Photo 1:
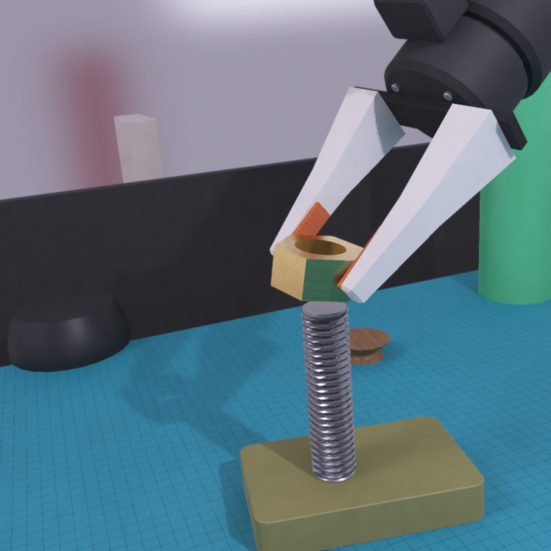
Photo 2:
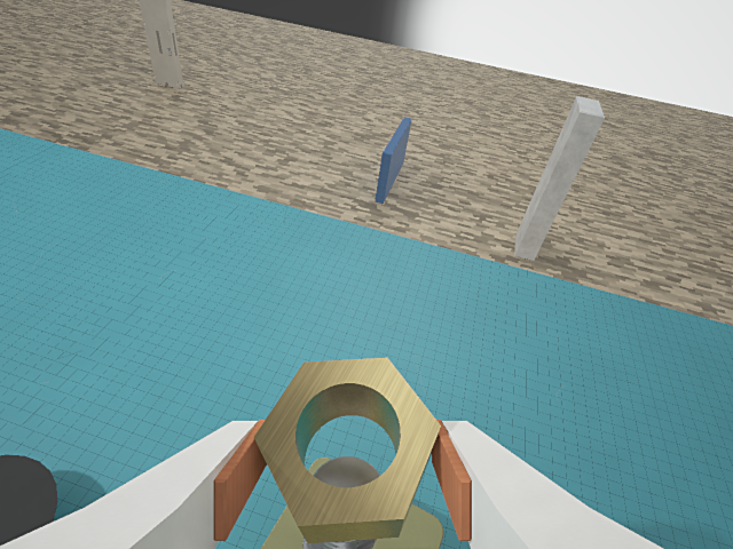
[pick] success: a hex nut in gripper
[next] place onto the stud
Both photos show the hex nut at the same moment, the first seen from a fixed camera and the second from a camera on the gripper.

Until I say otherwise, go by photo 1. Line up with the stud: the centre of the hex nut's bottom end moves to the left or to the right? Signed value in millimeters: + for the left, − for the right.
-3.6

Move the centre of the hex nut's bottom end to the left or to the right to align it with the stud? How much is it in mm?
3.6 mm right

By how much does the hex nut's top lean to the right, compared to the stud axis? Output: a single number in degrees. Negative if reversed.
9.9

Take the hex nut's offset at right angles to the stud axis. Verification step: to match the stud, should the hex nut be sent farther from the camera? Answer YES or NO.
YES

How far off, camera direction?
3.4 mm too close to the camera.
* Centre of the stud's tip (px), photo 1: (324, 306)
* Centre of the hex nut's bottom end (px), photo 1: (315, 287)
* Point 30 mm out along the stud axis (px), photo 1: (320, 248)
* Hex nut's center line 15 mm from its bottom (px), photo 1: (319, 257)
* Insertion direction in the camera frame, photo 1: [0.08, 0.95, 0.30]
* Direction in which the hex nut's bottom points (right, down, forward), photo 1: [-0.09, 0.94, 0.32]
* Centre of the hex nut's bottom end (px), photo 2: (350, 459)
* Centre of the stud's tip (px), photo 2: (347, 494)
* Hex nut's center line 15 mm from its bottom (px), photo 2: (348, 439)
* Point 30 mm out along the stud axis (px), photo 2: (359, 444)
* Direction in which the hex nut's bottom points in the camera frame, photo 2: [0.00, 0.65, 0.76]
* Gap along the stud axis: 11.5 mm
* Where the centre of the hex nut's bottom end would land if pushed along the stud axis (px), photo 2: (346, 477)
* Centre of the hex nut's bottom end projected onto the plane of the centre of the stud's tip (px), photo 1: (317, 309)

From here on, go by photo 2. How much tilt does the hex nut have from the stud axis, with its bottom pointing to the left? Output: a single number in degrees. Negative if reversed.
-5.4

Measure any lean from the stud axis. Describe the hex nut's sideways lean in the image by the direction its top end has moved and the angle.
Left, 5.4°
